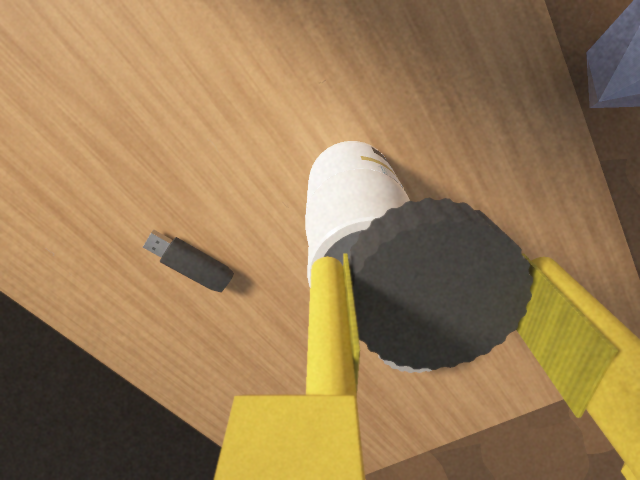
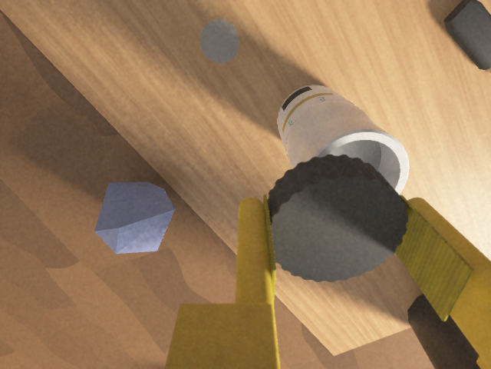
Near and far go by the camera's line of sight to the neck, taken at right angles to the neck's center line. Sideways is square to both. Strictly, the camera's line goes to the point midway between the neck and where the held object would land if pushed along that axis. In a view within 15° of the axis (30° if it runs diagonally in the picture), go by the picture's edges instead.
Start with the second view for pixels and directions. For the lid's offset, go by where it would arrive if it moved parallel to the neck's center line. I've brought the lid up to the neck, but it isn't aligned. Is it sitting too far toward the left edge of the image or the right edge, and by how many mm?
The left edge, 16 mm
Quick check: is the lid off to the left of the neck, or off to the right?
It's off to the left.
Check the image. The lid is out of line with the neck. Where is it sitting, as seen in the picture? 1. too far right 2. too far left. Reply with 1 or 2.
2
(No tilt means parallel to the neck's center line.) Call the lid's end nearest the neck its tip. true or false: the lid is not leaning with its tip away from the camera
true
